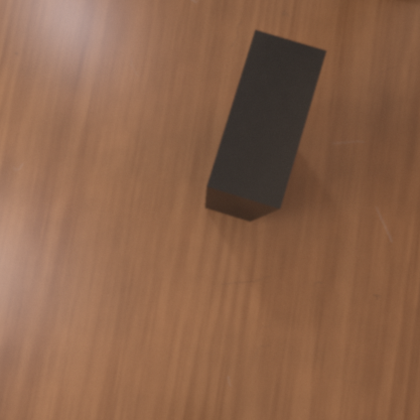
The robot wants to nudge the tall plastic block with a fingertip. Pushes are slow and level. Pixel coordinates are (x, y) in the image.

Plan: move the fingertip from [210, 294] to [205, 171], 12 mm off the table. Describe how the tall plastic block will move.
It slides, and turns clockwise by about 45° (seen from above).
